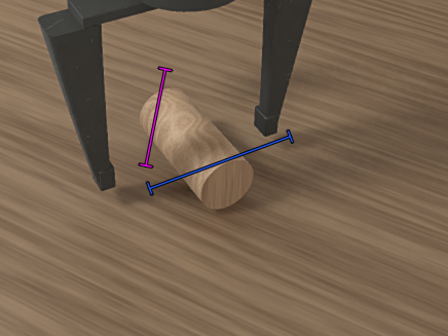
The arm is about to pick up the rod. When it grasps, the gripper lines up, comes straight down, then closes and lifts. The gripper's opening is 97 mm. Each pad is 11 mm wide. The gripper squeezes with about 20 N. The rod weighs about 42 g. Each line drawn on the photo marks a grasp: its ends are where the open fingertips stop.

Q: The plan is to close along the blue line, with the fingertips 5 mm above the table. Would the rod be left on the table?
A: No.
